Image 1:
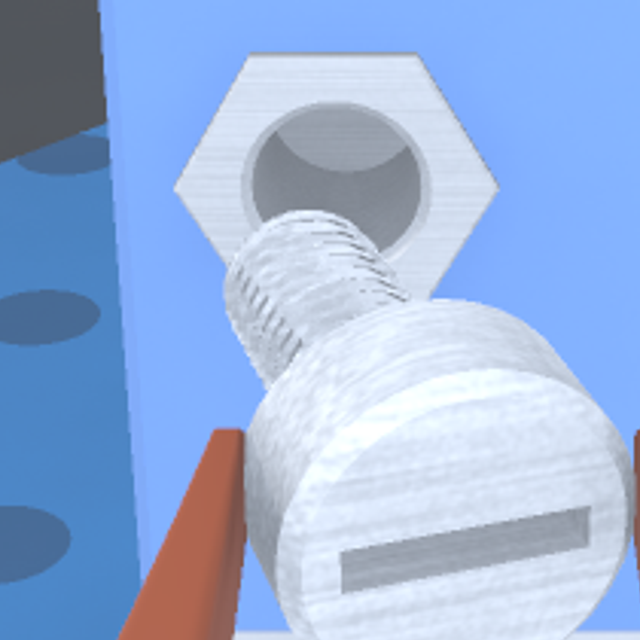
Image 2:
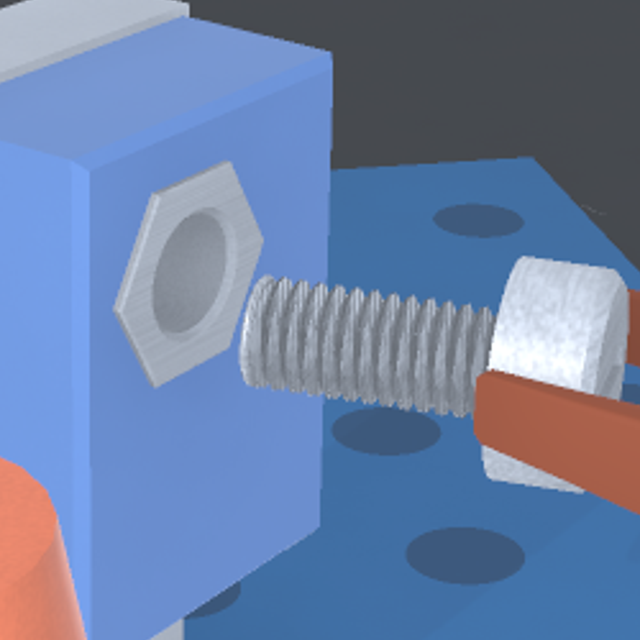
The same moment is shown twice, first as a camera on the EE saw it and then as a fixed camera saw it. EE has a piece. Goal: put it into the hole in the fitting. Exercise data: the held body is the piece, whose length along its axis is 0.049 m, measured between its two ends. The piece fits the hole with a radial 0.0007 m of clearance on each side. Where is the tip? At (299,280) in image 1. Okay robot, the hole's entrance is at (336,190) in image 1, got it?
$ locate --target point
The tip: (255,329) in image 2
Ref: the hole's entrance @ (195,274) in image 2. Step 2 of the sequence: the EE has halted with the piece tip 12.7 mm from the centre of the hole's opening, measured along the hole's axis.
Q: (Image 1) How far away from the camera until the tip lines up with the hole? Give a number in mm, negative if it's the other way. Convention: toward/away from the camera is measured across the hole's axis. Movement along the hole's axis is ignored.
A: -4
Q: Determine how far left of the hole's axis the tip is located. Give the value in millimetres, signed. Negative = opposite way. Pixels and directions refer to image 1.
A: 3
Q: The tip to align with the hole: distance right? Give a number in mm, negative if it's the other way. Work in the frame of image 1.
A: 3
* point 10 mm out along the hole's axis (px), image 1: (331,232)
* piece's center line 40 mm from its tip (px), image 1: (429,488)
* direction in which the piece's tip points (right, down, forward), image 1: [-0.32, -0.44, 0.84]
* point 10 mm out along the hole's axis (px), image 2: (254,292)
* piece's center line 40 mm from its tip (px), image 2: (540,372)
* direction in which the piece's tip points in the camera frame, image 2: [-0.98, -0.14, 0.15]
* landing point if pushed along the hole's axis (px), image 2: (181,307)
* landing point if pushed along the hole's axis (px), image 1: (306,225)
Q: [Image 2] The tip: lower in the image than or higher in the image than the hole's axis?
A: lower
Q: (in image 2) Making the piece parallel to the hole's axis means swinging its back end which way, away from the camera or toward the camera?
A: toward
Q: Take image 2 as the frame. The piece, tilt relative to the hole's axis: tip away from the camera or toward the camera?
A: toward
